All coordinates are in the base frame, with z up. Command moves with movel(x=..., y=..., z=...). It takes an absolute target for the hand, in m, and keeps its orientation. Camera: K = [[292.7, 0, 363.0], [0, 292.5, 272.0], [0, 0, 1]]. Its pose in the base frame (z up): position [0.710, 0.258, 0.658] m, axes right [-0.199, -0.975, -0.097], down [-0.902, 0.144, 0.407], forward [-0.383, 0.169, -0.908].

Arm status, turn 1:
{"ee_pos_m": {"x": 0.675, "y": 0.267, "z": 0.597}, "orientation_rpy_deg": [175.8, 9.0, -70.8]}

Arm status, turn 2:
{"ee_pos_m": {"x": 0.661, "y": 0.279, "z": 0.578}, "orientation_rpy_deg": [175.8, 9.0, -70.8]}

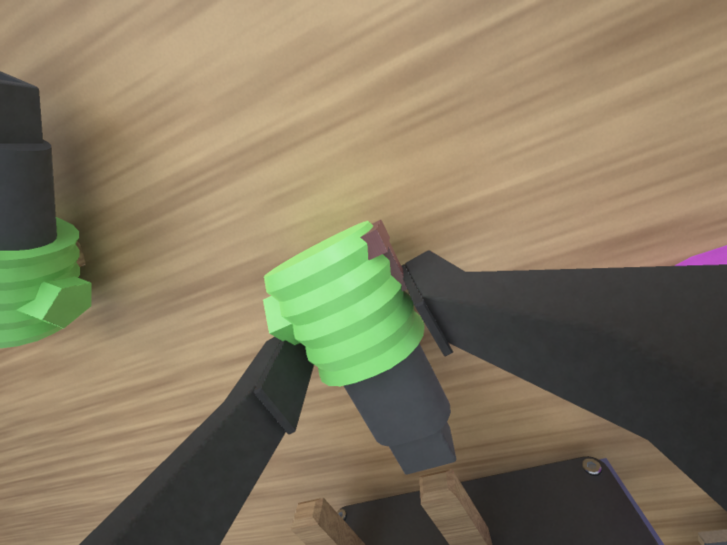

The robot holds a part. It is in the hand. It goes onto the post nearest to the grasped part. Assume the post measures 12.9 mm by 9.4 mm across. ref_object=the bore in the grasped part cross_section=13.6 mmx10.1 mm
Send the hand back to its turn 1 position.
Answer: movel(x=0.675, y=0.267, z=0.597)
